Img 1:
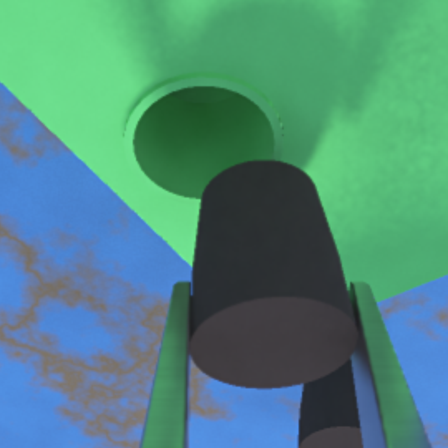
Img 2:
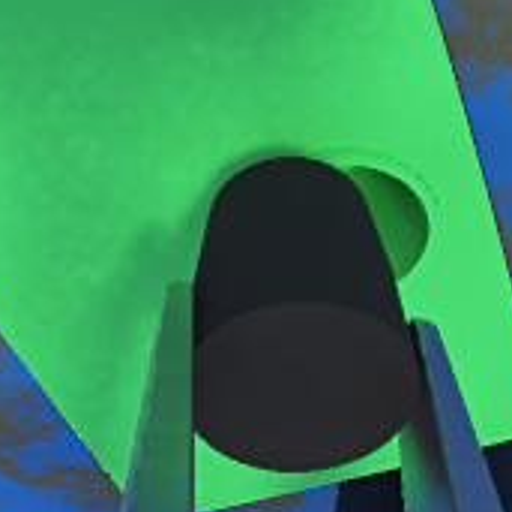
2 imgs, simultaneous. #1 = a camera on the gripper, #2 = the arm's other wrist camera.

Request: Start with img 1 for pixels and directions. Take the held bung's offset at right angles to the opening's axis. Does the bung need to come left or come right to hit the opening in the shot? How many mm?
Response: Left, 11 mm

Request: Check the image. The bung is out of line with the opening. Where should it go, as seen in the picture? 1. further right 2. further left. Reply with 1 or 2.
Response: 2

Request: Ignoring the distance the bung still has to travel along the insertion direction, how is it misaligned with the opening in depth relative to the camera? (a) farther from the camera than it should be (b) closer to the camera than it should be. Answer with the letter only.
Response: a

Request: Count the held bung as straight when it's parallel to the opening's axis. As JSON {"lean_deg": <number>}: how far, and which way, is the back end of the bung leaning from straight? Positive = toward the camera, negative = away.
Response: {"lean_deg": -4}
